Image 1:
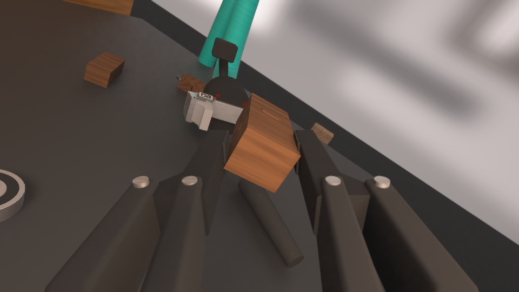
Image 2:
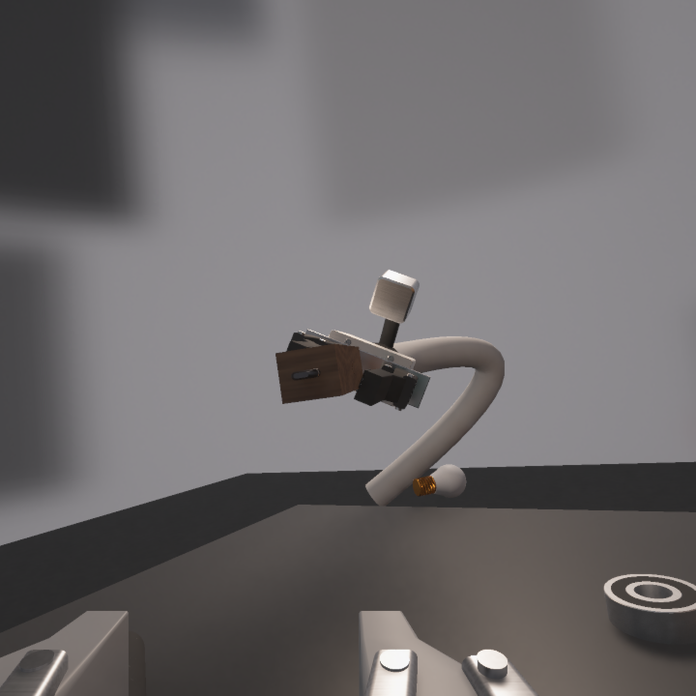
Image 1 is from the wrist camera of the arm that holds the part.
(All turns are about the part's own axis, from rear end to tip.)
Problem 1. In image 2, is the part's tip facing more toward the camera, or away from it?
Toward
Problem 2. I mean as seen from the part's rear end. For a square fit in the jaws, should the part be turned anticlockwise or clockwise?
Anticlockwise
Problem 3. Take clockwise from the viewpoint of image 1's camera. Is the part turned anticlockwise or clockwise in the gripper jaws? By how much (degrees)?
Clockwise, 30°
